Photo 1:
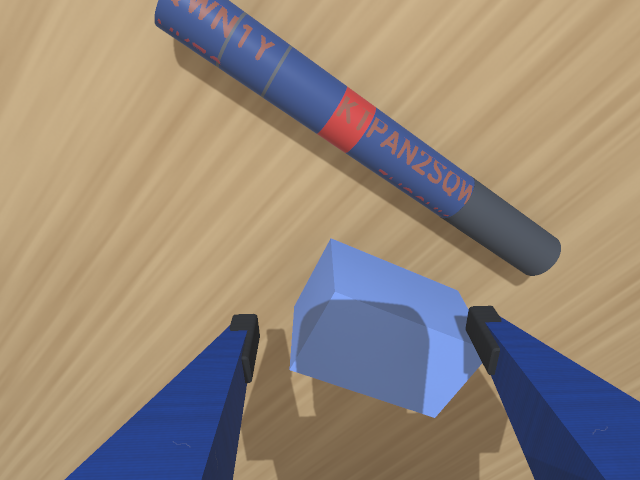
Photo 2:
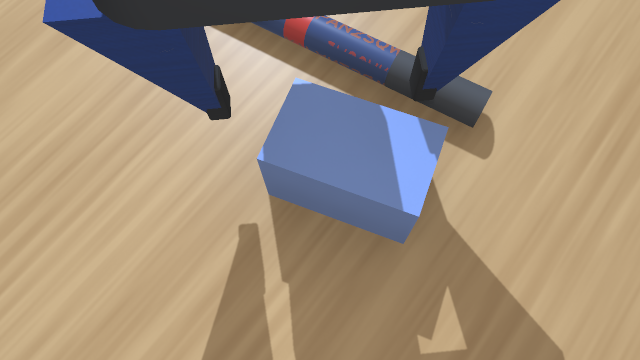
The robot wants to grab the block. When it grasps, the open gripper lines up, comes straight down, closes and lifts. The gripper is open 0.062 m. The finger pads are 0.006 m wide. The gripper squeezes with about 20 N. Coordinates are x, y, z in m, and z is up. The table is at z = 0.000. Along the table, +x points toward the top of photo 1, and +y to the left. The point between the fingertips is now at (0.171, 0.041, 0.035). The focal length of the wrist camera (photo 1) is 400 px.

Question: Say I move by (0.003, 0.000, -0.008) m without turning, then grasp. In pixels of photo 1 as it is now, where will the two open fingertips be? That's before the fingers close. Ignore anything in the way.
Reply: (259, 301) and (458, 295)

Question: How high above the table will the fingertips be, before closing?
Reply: 0.028 m

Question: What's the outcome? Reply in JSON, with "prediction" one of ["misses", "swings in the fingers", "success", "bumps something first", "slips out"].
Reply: {"prediction": "slips out"}

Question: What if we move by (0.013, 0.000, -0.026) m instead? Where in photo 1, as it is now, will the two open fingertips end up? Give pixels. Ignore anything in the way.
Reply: (265, 245) and (446, 238)

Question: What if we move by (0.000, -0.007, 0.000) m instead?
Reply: (283, 325) and (490, 318)
